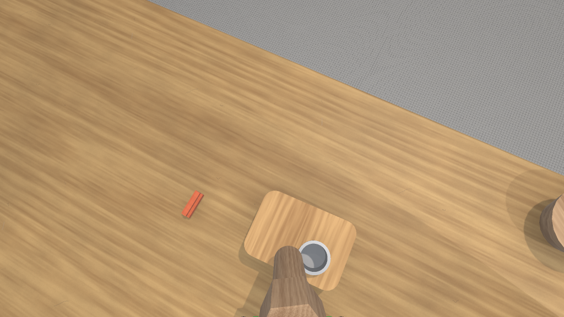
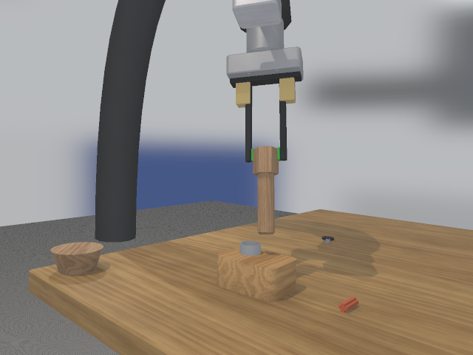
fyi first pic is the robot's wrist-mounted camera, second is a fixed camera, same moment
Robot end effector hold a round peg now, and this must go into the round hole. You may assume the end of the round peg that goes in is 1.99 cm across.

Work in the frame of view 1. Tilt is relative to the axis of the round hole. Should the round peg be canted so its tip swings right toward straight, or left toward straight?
Right
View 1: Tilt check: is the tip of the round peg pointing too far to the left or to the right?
left
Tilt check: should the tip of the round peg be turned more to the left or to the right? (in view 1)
right
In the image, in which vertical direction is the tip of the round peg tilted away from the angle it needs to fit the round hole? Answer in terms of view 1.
Up
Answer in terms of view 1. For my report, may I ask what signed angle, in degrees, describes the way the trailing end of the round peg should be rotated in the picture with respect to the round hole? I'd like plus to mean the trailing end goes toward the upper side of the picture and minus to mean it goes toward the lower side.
+14°
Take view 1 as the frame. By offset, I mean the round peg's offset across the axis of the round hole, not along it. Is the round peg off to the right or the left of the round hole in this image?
The left
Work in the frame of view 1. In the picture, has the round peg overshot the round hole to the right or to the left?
It has overshot to the left.
